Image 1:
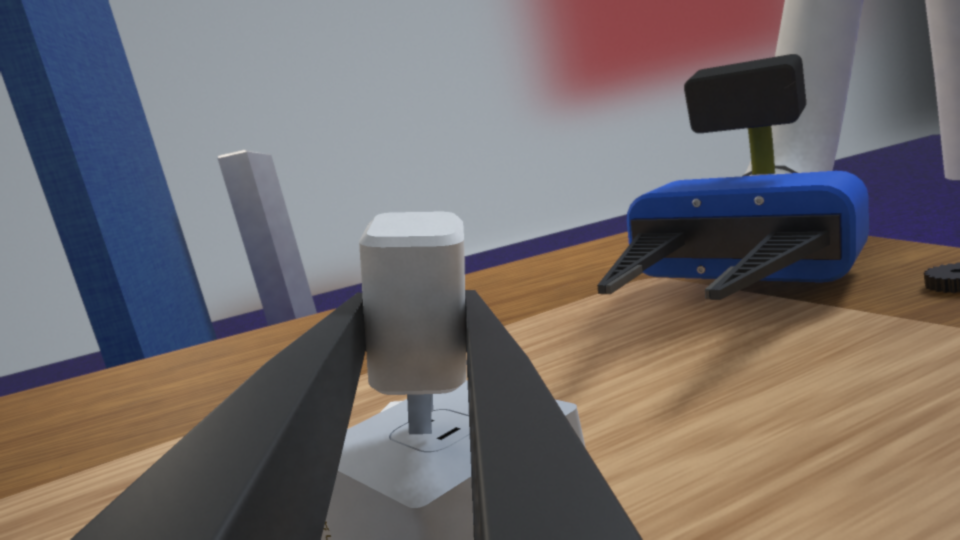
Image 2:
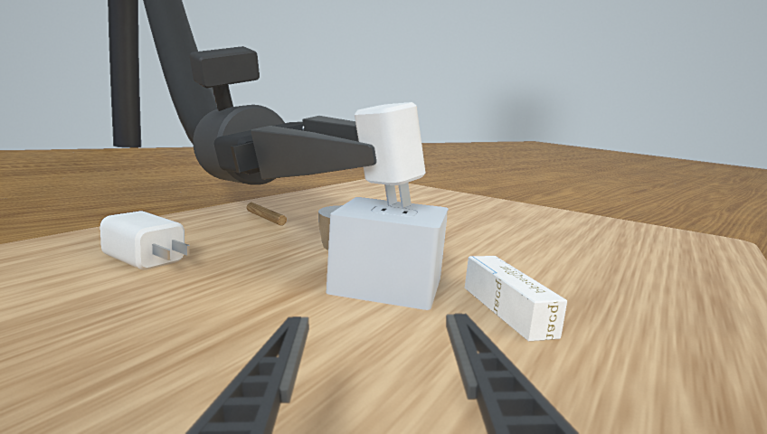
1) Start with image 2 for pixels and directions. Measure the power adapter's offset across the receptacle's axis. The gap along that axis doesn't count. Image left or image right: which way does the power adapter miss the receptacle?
Image right
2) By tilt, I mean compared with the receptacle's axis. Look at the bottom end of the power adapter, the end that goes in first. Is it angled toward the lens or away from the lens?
away
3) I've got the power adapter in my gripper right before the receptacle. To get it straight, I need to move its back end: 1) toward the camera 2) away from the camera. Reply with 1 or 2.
2
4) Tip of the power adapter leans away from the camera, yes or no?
Yes
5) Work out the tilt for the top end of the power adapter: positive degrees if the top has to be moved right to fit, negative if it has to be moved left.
+13.1°
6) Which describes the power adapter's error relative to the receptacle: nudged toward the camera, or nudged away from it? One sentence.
It's nudged away from the camera.
